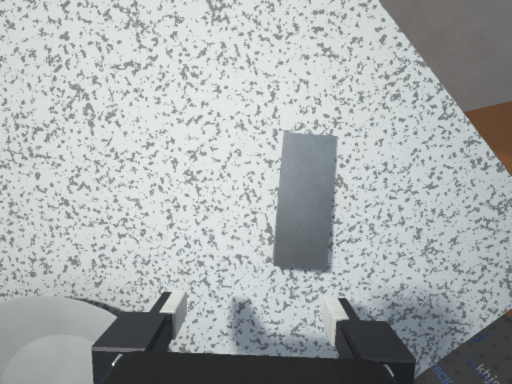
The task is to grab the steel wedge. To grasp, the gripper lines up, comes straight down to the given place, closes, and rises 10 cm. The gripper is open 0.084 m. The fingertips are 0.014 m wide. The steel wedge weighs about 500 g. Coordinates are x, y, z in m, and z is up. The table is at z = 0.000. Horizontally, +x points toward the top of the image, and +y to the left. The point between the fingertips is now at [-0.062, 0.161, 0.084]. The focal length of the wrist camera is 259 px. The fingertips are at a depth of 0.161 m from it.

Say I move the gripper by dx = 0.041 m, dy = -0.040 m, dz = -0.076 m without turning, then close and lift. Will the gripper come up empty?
No

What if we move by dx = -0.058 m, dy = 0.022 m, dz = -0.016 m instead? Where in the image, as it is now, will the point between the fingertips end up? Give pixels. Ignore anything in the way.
[223, 368]

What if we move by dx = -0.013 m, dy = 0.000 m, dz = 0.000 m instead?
[254, 324]
